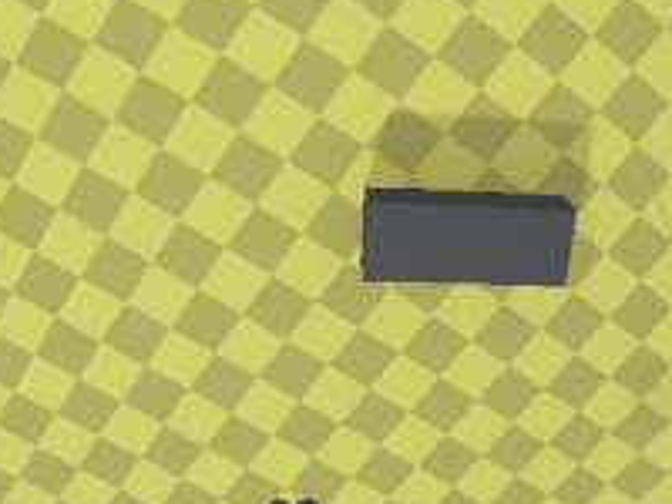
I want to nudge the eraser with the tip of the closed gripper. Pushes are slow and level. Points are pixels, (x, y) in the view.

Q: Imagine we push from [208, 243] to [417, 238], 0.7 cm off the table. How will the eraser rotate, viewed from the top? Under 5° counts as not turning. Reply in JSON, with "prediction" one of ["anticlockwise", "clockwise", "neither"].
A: {"prediction": "neither"}
